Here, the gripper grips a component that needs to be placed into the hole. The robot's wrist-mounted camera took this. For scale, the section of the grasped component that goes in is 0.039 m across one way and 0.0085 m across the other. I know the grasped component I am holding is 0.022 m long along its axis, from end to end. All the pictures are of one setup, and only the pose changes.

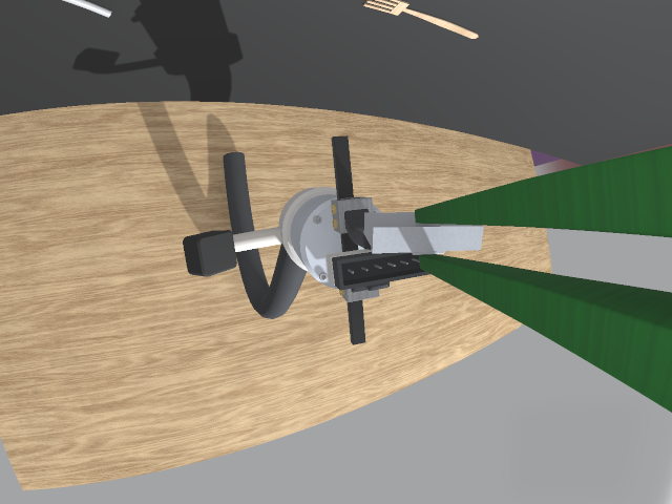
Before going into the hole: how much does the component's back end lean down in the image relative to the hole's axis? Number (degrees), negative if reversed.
16

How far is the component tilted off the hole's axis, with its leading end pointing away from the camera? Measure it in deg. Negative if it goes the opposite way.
5

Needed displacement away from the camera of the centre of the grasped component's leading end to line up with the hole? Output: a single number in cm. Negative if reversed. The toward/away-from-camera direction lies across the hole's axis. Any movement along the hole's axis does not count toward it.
-0.4

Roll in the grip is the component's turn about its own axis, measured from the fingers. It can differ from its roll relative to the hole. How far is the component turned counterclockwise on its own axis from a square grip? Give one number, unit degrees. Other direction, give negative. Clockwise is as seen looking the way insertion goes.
-6
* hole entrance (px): (389, 267)
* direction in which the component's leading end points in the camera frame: [-0.09, -0.34, 0.94]
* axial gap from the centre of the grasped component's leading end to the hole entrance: 0.5 cm

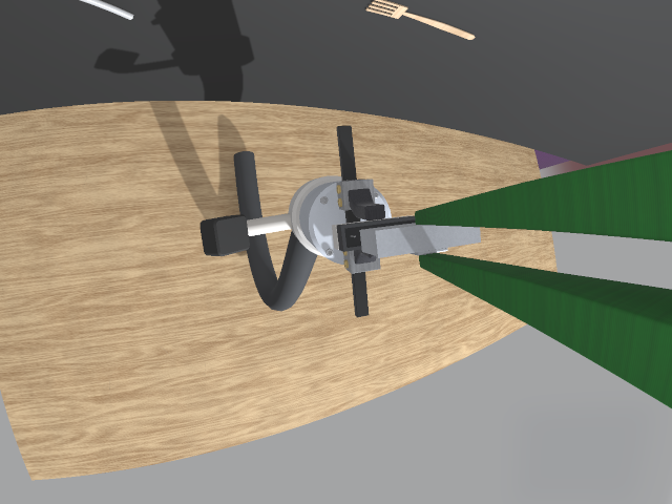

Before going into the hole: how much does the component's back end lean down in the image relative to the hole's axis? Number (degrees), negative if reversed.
0

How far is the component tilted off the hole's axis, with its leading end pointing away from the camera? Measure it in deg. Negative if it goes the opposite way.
0

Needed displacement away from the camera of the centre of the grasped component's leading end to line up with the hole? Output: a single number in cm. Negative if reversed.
0.0

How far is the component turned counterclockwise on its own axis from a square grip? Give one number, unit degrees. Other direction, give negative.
0
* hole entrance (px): (386, 232)
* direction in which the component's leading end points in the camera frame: [-0.20, -0.08, 0.98]
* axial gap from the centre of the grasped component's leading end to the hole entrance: 2.4 cm

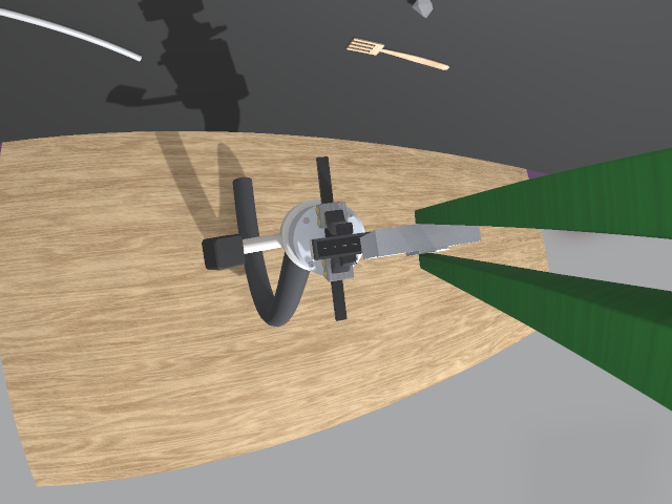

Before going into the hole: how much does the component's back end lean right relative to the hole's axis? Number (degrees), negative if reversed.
0

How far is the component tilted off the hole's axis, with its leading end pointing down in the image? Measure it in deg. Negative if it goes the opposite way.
5

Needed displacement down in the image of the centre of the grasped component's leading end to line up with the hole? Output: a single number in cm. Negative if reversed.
0.1

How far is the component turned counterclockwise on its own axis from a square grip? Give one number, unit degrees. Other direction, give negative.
0
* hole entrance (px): (351, 244)
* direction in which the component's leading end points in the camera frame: [-0.19, 0.08, 0.98]

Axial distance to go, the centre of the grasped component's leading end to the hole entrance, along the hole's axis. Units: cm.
Can't tell exactly when looking along the axis: about 4.8 to 6.9 cm. A side view would help.

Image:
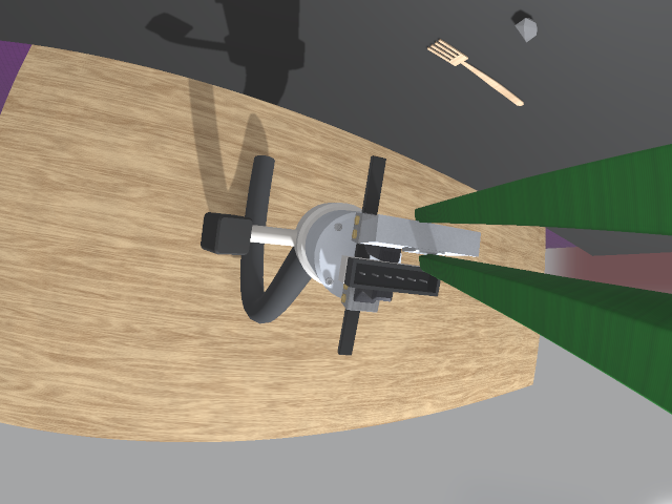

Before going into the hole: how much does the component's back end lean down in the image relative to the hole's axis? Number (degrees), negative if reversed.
-3

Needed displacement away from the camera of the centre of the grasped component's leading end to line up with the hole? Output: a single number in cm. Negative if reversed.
0.5

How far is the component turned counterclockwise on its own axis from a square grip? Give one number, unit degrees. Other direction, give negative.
-15
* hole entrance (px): (398, 278)
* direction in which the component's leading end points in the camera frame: [-0.21, 0.00, 0.98]
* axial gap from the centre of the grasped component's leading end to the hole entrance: 1.2 cm

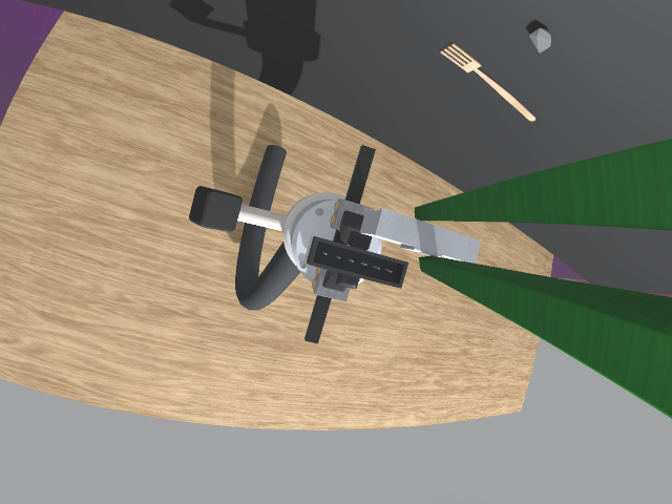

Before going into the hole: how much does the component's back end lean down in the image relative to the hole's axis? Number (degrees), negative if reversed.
0

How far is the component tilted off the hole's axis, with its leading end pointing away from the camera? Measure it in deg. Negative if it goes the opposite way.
-2

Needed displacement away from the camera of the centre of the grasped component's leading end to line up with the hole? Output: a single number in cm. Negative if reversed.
-1.3

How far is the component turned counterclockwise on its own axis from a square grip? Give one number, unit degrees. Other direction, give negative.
-22
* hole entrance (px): (360, 263)
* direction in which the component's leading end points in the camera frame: [-0.20, -0.08, 0.98]

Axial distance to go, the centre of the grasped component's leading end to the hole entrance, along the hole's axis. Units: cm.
Can't tell exactly when looking along the axis: about 0 to 1.5 cm. A side view would help.
